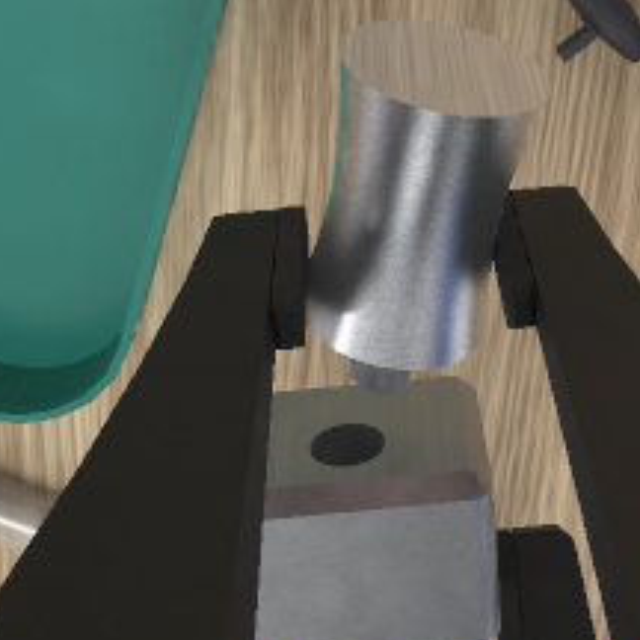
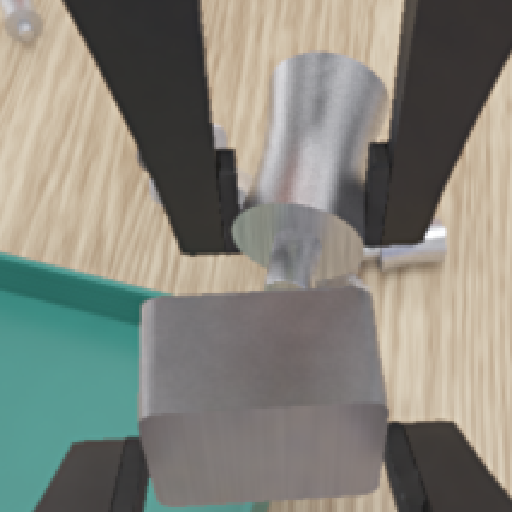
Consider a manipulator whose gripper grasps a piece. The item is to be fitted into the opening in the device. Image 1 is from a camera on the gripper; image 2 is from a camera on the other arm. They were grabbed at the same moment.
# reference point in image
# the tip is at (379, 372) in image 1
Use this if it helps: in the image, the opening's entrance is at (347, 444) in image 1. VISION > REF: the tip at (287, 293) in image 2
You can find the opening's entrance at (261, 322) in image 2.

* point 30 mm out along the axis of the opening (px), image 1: (312, 108)
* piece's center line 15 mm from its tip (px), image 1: (410, 226)
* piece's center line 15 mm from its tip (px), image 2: (309, 188)
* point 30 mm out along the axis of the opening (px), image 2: (250, 139)
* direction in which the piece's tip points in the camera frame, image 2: [-0.17, 0.89, -0.42]
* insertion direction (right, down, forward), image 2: [0.07, 0.82, -0.57]
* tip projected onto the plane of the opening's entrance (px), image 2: (290, 331)
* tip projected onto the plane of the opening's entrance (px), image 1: (384, 428)
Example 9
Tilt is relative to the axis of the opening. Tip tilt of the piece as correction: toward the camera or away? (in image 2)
As correction, the tip should be tilted 10.0° toward the camera.
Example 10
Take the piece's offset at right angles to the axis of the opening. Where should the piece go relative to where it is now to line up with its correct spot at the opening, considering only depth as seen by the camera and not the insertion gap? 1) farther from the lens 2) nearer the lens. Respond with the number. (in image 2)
2
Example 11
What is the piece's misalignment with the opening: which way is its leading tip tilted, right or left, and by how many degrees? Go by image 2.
Left, 14.2 degrees
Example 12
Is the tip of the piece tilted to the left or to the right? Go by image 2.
The tip is tilted to the left.
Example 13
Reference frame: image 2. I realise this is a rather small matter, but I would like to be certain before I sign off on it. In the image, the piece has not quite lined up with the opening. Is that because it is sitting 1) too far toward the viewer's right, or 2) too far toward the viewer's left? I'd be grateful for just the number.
1
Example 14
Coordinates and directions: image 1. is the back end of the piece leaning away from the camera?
no
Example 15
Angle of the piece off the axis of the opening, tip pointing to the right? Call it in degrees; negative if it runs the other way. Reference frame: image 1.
-13.5
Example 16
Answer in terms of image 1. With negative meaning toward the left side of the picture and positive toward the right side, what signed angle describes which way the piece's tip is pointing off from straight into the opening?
-13.5°
